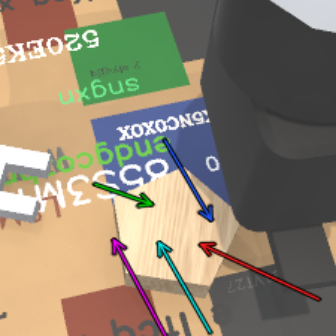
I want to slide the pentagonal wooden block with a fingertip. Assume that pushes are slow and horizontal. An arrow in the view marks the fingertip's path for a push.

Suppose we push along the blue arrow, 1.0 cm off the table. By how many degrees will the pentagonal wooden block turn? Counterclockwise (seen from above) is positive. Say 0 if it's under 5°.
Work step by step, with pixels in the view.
The push goes from (164, 139) to (211, 219).
In the view, it goes mostly down.
The center of mass is at (173, 234).
The push's line passes right of the center of mass.
Pushing down, right of the center of mass, turns it clockwise.
Answer: -39
